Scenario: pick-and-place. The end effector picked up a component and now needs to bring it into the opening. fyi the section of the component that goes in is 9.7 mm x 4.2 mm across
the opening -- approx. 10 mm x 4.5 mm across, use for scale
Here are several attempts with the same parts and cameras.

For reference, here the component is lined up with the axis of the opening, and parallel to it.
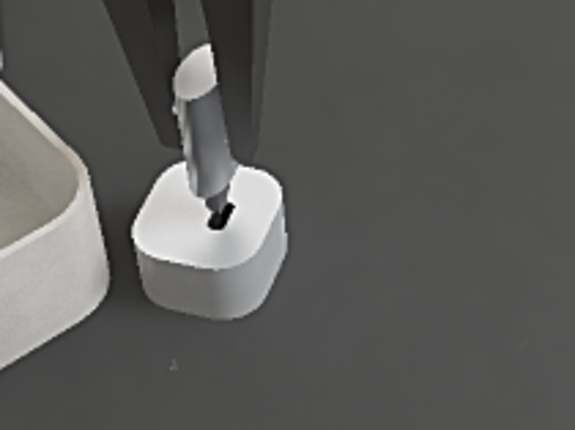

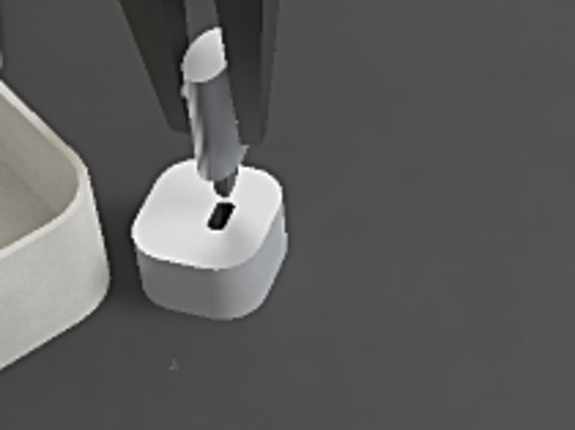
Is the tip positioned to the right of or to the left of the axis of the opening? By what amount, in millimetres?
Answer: right, 3 mm
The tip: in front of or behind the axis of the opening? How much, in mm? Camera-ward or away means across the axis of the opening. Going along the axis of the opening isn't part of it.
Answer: behind, 3 mm
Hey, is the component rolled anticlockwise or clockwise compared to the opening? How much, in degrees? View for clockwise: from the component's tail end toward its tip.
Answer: 0 deg
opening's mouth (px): (220, 215)
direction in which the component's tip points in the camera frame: [0.02, 0.70, 0.72]

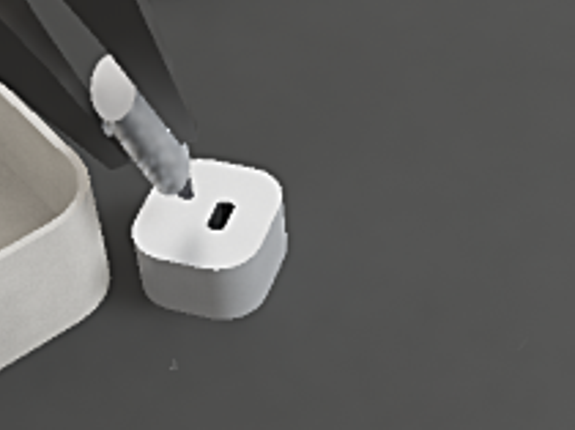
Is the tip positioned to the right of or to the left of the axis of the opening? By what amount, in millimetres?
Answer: left, 7 mm
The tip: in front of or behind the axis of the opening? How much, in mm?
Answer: behind, 2 mm
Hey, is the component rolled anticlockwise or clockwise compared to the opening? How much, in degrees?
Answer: anticlockwise, 27 deg
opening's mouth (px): (220, 215)
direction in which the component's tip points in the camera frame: [0.28, 0.52, 0.81]

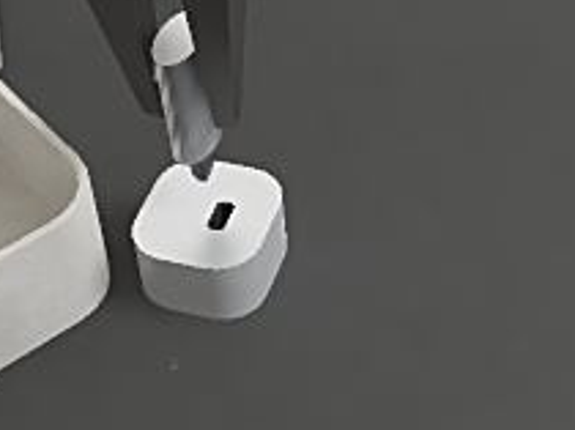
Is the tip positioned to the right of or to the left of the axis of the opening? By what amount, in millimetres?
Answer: left, 2 mm
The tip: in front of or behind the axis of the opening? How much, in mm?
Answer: behind, 6 mm
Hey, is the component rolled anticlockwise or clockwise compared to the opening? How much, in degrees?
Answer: 0 deg
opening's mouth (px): (220, 215)
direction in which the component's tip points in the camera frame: [0.05, 0.69, 0.72]

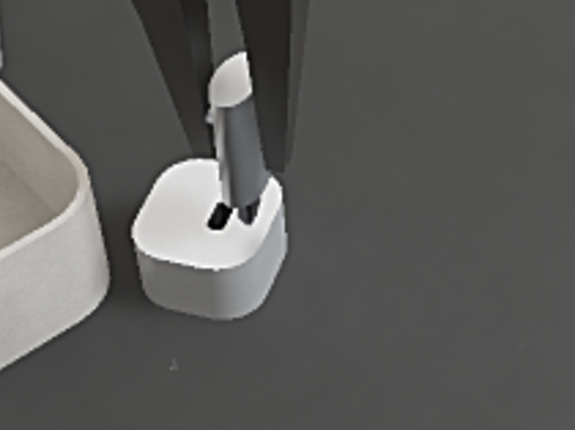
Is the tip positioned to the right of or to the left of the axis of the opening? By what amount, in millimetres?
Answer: right, 8 mm
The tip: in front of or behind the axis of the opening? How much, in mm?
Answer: in front, 7 mm
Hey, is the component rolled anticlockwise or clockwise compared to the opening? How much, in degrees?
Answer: 0 deg
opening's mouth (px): (220, 215)
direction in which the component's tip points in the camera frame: [0.02, 0.71, 0.70]

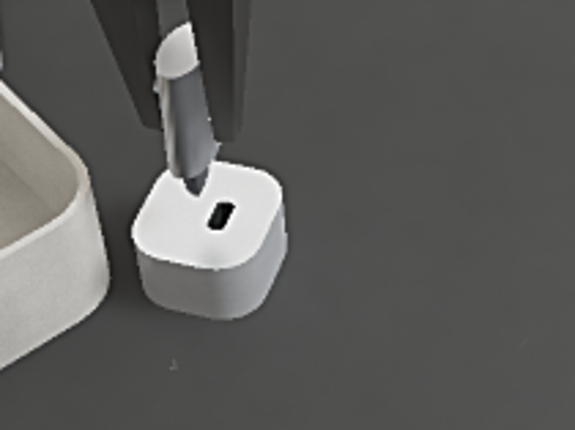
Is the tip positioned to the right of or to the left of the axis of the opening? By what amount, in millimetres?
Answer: left, 5 mm
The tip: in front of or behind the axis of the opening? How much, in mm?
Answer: in front, 2 mm
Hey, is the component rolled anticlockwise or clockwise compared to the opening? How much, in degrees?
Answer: 0 deg
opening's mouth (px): (220, 215)
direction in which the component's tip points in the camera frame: [-0.01, 0.69, 0.72]

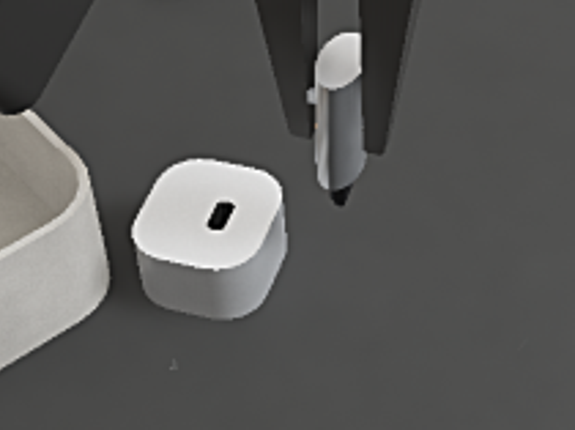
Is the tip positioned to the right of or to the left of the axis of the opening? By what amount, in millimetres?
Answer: right, 33 mm
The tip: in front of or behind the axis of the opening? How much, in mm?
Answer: in front, 10 mm
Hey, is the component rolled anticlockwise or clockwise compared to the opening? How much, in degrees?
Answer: 0 deg
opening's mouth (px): (220, 215)
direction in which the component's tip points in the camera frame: [-0.01, 0.69, 0.72]

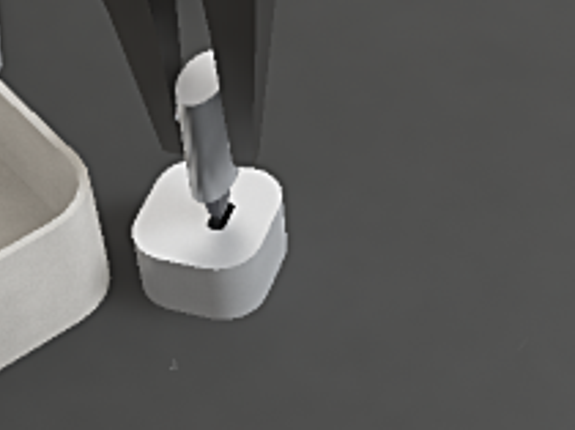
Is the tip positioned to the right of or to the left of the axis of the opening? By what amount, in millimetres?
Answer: 0 mm
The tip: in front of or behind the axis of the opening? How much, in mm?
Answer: 0 mm
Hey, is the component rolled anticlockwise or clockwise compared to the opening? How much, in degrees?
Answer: 0 deg
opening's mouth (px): (220, 215)
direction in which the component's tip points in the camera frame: [0.02, 0.70, 0.72]
